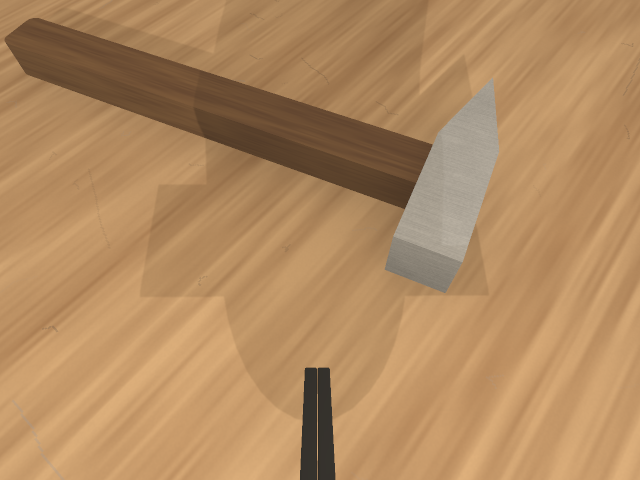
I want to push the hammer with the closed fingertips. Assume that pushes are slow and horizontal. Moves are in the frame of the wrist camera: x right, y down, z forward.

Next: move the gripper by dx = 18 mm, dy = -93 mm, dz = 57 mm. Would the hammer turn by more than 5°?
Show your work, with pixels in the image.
The push goes from [317, 400] to [364, 116].
In the image, it goes mostly up.
The center of mass is at [414, 177]. Projected to the push's height, it's at [415, 173].
The push's line passes left of the center of mass.
Pushing up, left of the center of mass, turns it clockwise.
Answer: Yes.

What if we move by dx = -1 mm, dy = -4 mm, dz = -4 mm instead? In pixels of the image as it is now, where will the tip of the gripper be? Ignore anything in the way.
[314, 388]

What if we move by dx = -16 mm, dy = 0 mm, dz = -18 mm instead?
[248, 427]

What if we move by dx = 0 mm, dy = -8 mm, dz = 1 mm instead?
[317, 369]
